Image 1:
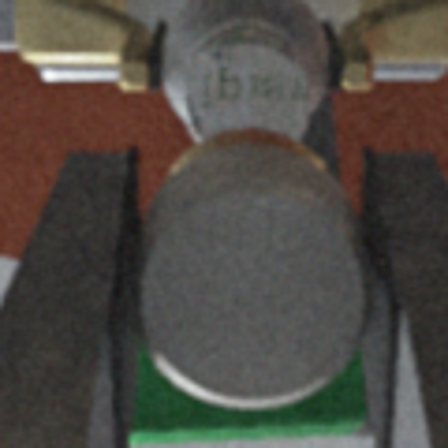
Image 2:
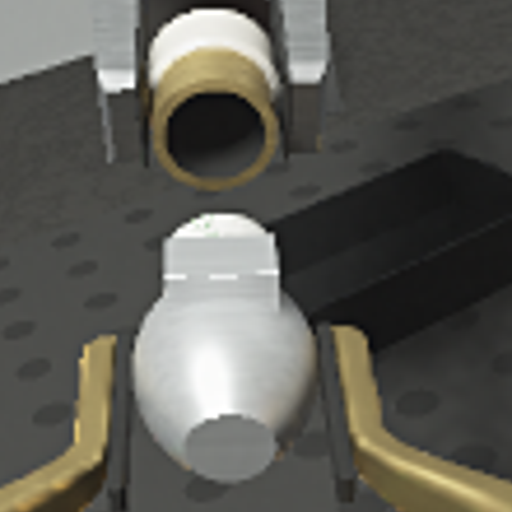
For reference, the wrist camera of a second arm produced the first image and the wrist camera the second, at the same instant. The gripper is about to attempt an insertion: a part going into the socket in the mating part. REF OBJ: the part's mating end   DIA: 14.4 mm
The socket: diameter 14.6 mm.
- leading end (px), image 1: [247, 103]
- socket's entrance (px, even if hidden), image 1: [249, 214]
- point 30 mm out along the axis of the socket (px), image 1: [246, 137]
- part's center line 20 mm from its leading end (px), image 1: [245, 66]
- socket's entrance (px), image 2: [215, 136]
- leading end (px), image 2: [220, 258]
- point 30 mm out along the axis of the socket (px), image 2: [220, 251]
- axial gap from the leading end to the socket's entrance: 22.8 mm
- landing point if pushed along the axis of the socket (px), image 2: [216, 171]
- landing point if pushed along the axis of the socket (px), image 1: [249, 158]
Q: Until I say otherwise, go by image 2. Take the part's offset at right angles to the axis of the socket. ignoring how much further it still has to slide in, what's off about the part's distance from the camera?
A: it's too far
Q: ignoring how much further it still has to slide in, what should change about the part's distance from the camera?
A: make it closer
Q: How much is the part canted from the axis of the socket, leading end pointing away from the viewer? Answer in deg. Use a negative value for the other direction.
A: 0.0
